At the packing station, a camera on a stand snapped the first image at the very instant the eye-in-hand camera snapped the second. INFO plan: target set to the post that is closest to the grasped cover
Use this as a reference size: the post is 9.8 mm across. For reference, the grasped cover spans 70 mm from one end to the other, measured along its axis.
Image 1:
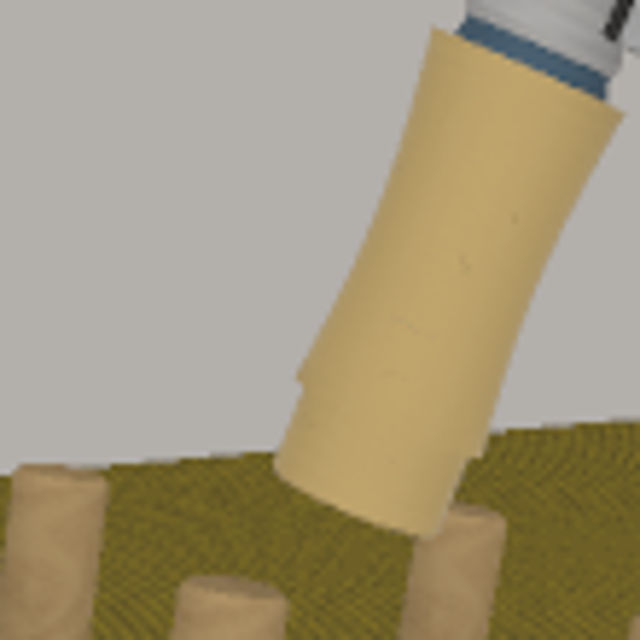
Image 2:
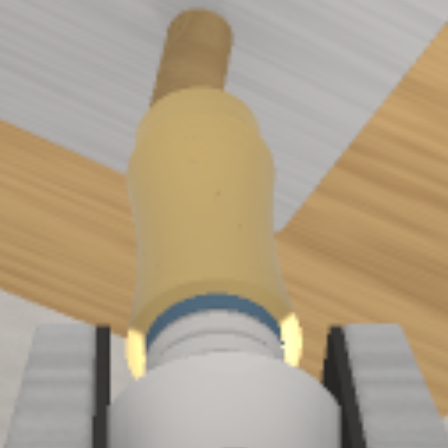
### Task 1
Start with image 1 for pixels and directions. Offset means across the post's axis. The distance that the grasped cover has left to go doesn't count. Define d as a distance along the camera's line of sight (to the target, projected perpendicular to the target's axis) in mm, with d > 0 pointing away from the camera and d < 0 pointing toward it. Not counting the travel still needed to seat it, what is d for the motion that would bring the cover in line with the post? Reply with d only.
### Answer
-4.8

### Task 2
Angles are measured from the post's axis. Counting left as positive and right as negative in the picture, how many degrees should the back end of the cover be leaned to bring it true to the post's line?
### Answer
13°

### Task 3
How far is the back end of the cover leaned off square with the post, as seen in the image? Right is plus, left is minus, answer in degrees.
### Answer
13°

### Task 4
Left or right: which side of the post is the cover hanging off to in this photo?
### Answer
right

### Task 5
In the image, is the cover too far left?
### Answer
No

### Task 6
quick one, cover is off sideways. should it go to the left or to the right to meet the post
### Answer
to the left
